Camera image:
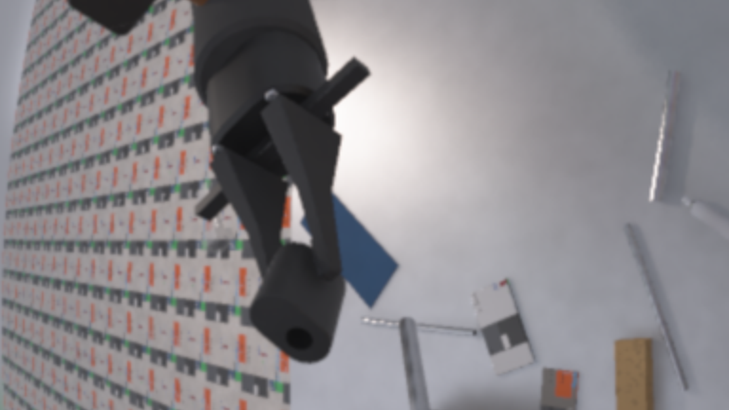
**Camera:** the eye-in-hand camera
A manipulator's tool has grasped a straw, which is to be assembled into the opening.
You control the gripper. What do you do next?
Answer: Swing the straw's back end 8.8 degrees left and 2.9 degrees closer to the camera, pivoting on its leading end. Shift the straw 30 mm left and 15 mm farther from the camera. Then push it straight in.
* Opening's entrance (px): [299, 338]
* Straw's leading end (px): [407, 323]
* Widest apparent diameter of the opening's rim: 28 px
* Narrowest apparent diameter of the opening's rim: 22 px
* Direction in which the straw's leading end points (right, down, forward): [-0.13, -0.41, 0.90]
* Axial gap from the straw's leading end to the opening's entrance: 1 mm
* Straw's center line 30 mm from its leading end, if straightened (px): [401, 390]
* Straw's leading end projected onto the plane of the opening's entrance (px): [407, 321]
